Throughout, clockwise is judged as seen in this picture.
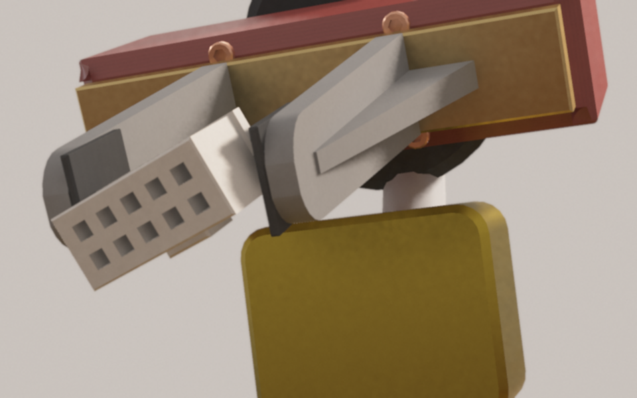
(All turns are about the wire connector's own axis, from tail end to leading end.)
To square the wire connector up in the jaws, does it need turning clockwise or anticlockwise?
clockwise
